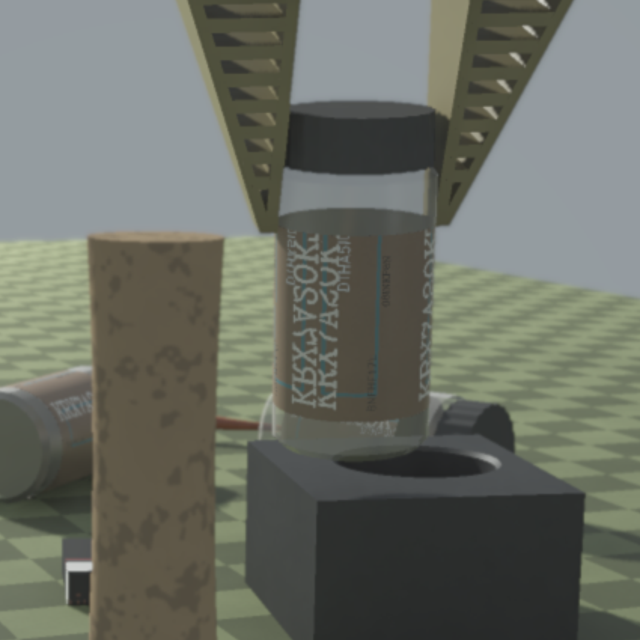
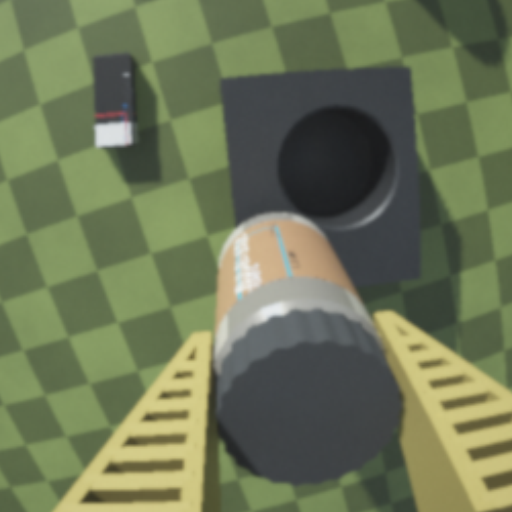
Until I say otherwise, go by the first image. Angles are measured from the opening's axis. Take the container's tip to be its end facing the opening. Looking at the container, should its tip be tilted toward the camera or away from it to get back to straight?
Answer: toward
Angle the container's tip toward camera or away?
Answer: toward
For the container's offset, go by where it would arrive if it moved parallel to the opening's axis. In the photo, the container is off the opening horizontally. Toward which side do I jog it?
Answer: The right side
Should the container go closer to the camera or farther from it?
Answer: Farther
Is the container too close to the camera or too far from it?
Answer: Too close
